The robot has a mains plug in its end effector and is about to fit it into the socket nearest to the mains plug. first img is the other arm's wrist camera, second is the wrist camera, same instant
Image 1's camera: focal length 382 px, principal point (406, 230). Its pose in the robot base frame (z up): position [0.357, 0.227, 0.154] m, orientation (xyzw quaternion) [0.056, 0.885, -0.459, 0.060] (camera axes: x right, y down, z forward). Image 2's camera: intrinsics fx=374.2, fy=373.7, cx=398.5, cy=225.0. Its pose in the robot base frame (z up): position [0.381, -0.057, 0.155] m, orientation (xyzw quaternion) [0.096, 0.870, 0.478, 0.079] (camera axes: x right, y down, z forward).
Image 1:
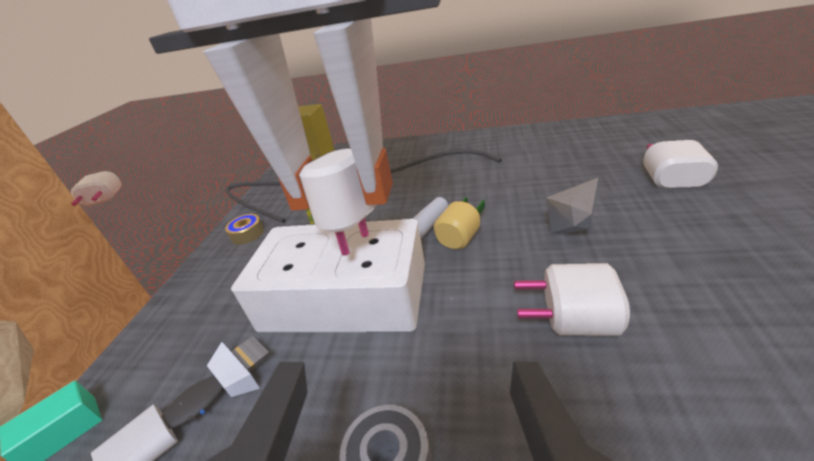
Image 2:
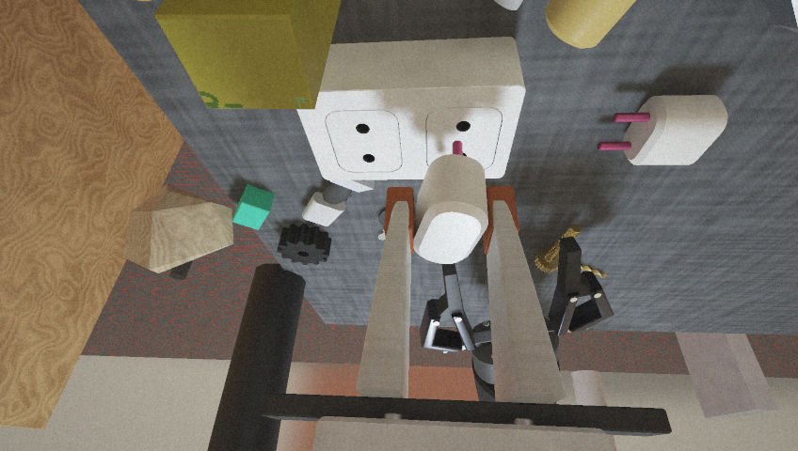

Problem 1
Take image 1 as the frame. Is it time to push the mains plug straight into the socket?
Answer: Not yet. Tilt the mains plug's tail end 9° toward the camera, pivoting on its tip. Twist it 17° counterclockwise, as seen from its tail end. Move the mains plug 6.1 mm right and 0.8 mm away from the camera. Then guide it straight in.
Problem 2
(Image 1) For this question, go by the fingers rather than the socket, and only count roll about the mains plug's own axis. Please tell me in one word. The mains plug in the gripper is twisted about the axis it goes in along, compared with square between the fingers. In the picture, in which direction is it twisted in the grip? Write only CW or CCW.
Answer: CW
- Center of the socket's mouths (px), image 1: (370, 252)
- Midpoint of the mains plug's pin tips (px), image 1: (355, 244)
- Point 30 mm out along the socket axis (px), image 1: (357, 204)
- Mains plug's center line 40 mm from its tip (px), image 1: (335, 170)
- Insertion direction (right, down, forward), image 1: [0.16, 0.81, 0.57]
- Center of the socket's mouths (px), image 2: (461, 142)
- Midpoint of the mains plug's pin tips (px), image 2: (450, 160)
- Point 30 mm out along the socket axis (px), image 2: (465, 195)
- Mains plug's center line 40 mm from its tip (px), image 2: (448, 227)
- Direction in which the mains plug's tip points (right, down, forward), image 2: [0.10, -0.75, 0.65]
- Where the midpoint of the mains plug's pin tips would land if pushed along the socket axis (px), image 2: (449, 147)
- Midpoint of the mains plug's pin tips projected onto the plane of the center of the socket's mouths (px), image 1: (359, 256)
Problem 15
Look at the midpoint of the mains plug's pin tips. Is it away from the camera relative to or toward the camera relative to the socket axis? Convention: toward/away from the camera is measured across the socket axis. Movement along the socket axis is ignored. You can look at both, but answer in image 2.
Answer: Away
